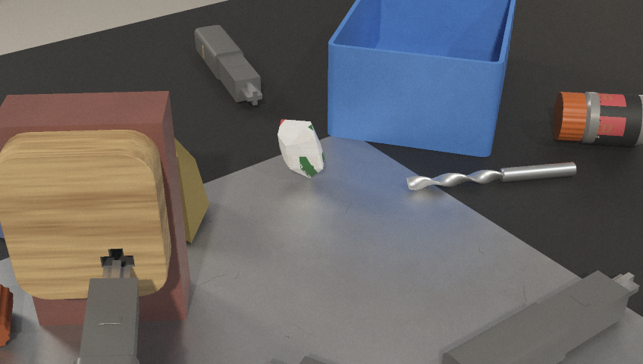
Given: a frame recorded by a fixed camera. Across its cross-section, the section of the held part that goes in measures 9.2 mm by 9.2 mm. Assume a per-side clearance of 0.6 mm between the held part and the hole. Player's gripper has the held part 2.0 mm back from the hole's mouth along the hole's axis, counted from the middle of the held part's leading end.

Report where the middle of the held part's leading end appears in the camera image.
(117, 269)

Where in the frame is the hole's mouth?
(117, 261)

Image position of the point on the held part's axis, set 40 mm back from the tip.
(109, 355)

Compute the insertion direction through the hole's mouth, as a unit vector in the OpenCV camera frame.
[-0.06, -0.55, 0.83]

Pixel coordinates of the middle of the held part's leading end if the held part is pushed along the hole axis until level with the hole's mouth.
(118, 266)

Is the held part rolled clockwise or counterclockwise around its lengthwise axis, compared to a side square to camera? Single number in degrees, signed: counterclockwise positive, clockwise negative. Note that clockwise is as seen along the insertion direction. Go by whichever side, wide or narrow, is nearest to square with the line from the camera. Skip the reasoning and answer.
6

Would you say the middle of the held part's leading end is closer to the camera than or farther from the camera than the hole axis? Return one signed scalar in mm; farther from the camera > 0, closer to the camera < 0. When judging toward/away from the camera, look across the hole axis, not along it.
1.9

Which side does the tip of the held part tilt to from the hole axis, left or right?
left

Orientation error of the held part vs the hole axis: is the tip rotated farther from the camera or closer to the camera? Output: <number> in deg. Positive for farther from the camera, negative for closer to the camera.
0

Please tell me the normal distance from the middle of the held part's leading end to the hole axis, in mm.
2.0 mm
